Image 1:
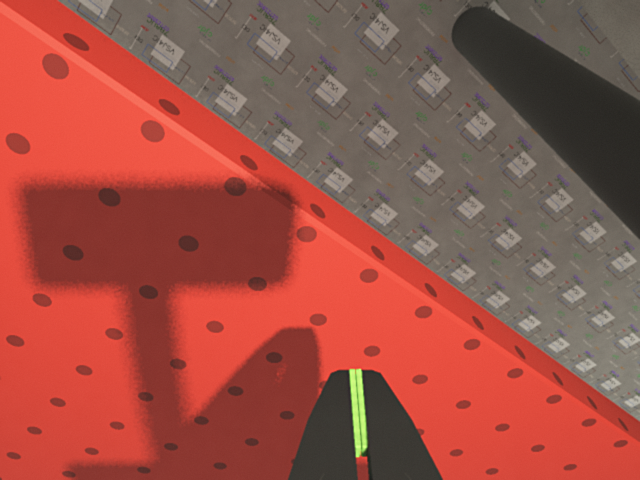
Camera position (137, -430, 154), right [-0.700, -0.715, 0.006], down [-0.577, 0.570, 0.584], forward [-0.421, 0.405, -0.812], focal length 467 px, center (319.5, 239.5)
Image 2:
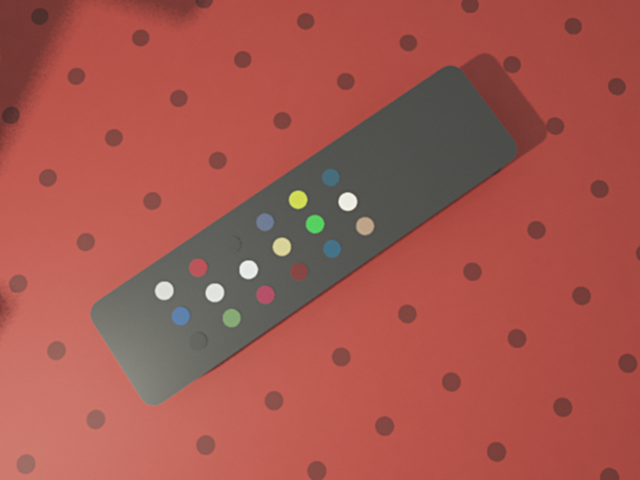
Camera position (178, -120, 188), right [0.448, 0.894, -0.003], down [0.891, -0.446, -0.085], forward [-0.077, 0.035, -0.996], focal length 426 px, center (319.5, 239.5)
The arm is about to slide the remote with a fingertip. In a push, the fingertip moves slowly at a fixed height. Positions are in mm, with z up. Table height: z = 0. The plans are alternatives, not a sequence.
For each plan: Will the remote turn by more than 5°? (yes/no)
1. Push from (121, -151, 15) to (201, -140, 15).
yes
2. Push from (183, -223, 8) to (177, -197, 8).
no
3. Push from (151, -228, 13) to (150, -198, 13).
no
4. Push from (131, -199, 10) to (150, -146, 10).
yes
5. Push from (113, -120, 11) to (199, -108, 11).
yes
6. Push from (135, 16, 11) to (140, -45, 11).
no
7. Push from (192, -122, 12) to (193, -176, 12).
no
